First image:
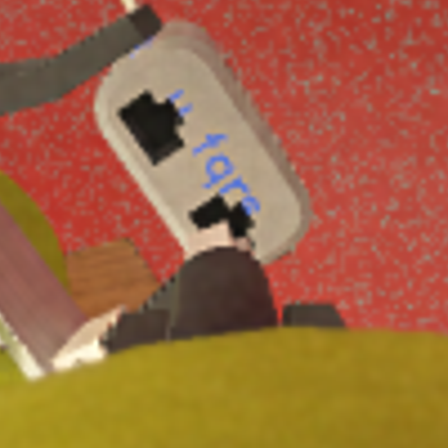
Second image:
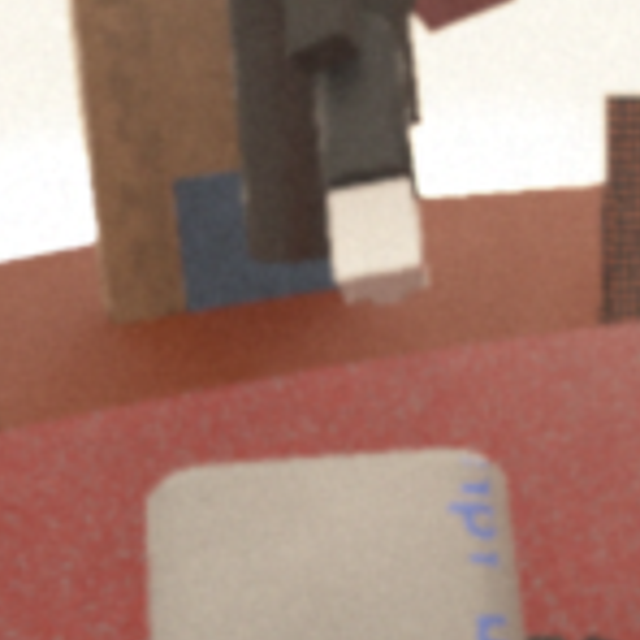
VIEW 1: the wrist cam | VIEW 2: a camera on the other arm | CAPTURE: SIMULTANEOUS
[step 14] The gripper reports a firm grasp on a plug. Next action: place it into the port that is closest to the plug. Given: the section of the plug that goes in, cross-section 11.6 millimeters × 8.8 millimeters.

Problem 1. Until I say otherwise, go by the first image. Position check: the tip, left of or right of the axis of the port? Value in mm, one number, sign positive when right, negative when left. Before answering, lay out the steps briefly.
Tip at (218, 262), port at (221, 230)
Gap along the axis ≈ 27.2 mm
Pushed straight in, it lands at (213, 220)
Its miss has a component of 8.1 px left
Scale that way ≈ 5.53 px/mm
Offset = 8.1 / 5.53 = 1.5 mm
Answer: -1.5

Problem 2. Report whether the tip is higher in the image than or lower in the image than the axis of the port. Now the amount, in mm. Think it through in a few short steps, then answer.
Tip at (218, 262), port at (221, 230)
Gap along the axis ≈ 27.2 mm
Pushed straight in, it lands at (213, 220)
Its miss has a component of 10.3 px up in the image
Scale that way ≈ 5.37 px/mm
Offset = 10.3 / 5.37 = 1.9 mm
Answer: higher, 1.9 mm

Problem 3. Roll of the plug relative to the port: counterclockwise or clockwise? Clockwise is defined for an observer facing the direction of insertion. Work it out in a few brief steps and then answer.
Across its tip, its midline runs from (192, 271) to (245, 252)
Matched to the port, that would run from (195, 277) to (242, 246)
So it's rolled about 14° clockwise
Answer: clockwise

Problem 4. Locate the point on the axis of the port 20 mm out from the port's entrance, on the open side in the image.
(226, 261)

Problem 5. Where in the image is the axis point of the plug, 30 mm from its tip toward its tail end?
(226, 327)

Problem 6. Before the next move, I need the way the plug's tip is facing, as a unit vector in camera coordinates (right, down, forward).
[-0.08, -0.28, 0.96]

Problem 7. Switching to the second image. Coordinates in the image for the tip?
(382, 284)

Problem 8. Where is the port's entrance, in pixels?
(419, 467)

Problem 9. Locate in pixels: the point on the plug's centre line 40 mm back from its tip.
(359, 72)

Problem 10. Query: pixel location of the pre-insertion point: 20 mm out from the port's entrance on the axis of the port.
(404, 329)

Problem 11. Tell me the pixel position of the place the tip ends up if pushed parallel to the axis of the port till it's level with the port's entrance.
(401, 468)

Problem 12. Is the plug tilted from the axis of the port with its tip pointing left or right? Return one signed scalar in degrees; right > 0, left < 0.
0
